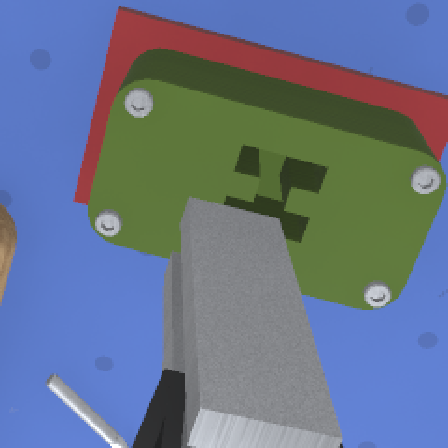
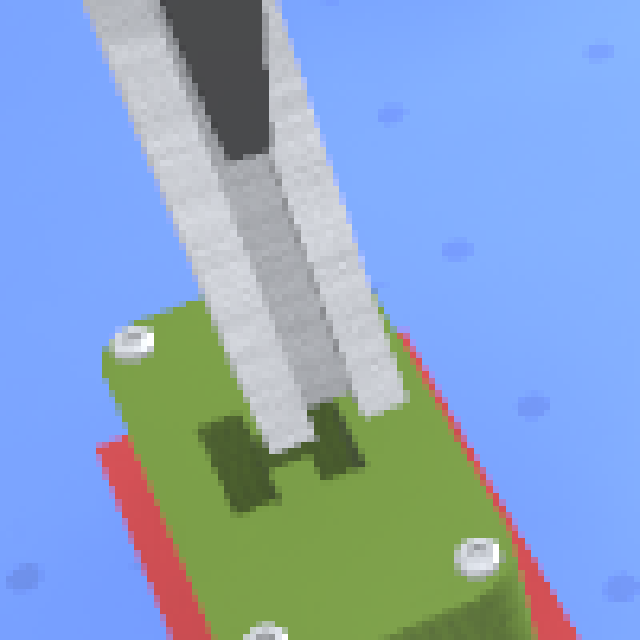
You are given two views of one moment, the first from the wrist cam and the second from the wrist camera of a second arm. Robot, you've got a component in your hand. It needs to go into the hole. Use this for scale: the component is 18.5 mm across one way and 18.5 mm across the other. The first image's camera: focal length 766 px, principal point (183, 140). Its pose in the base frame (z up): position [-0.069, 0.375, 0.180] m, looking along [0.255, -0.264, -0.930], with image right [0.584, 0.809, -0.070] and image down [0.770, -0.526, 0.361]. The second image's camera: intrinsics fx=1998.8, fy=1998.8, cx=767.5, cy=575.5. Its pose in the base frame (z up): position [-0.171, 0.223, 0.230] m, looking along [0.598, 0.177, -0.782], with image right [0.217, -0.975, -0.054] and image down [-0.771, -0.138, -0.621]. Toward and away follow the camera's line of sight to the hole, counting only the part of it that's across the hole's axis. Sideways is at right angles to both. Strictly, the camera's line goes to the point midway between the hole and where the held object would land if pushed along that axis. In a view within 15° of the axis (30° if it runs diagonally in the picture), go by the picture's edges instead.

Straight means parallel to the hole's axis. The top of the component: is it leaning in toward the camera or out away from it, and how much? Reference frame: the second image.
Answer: Out away from the camera, 5 degrees
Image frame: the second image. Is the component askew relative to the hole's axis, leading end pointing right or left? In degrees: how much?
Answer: 1° right
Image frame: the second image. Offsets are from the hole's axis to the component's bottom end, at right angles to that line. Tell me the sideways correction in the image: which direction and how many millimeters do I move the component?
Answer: Left, 7.4 mm
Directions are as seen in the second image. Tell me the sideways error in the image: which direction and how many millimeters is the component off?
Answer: Right, 7.4 mm
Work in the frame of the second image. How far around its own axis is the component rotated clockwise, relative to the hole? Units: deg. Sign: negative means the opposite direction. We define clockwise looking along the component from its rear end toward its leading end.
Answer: 1
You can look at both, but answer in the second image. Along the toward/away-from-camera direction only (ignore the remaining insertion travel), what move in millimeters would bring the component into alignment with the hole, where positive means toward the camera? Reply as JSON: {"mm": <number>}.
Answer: {"mm": -8.7}
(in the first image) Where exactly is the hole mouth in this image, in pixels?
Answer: (272, 194)
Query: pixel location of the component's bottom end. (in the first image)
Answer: (220, 247)
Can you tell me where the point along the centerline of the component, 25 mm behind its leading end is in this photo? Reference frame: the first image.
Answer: (229, 321)
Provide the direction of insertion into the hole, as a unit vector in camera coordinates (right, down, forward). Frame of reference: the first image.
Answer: [0.07, -0.36, 0.93]
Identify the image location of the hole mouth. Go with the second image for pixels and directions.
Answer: (281, 447)
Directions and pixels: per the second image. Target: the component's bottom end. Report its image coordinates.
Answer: (319, 386)
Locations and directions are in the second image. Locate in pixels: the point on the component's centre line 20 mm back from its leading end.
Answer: (275, 266)
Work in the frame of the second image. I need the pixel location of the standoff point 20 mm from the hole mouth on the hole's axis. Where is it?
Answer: (243, 344)
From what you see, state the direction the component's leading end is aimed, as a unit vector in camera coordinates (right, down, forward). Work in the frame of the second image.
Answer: [0.11, 0.67, 0.73]
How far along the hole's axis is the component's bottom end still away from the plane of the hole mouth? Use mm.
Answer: 17.2 mm
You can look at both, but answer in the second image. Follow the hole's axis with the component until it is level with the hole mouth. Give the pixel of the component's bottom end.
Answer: (348, 473)
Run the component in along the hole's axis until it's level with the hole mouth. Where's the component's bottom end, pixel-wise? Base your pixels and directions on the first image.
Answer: (222, 209)
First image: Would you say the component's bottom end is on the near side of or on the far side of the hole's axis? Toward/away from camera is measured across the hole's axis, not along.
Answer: Far side
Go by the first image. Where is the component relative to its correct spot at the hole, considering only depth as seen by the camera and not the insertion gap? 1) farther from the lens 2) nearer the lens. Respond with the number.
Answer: 1
